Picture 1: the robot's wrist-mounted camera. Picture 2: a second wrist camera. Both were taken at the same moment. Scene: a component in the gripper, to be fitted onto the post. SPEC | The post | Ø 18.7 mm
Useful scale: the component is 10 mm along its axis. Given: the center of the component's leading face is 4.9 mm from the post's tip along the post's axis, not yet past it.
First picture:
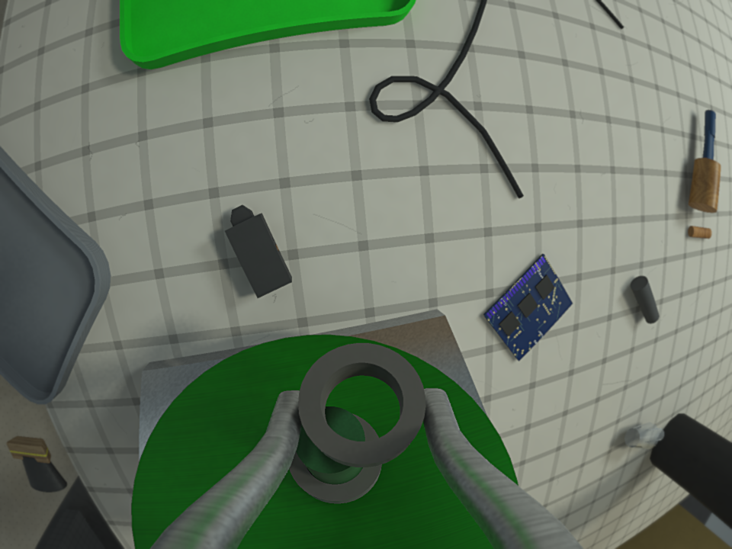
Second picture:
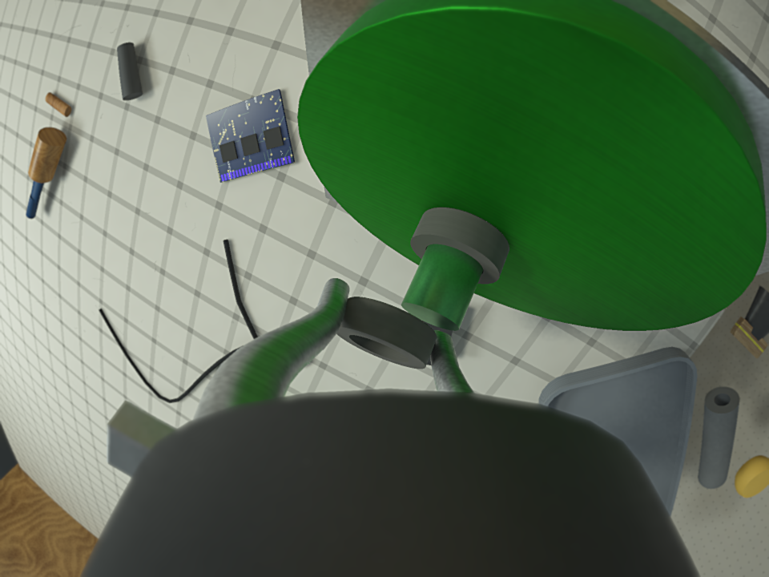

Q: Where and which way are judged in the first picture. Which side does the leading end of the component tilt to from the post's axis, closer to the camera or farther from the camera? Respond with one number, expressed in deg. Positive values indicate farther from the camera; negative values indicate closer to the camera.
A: 6
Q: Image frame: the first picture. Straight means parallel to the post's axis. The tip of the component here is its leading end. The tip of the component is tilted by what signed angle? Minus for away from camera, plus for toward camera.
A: -6°
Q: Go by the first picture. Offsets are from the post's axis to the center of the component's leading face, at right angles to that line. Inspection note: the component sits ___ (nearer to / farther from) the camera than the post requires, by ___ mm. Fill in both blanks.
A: Farther from, 4.9 mm
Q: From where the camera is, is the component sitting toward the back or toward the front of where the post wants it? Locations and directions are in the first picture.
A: back
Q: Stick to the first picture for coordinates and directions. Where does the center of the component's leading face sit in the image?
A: (362, 410)
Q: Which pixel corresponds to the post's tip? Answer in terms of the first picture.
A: (329, 439)
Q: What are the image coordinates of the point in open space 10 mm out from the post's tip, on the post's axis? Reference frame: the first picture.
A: (325, 428)
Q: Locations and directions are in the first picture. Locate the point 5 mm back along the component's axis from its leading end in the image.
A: (362, 405)
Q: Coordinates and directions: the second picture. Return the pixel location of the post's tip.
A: (429, 317)
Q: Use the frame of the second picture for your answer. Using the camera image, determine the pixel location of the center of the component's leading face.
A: (391, 319)
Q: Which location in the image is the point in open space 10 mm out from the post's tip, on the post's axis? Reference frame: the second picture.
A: (416, 347)
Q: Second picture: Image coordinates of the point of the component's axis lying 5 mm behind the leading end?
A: (384, 334)
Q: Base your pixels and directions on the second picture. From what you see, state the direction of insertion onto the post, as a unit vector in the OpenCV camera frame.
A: [0.42, -0.88, 0.22]
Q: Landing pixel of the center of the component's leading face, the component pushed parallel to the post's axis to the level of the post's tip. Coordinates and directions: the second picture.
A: (397, 305)
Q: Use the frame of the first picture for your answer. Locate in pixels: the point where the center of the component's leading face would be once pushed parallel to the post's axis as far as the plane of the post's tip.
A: (362, 416)
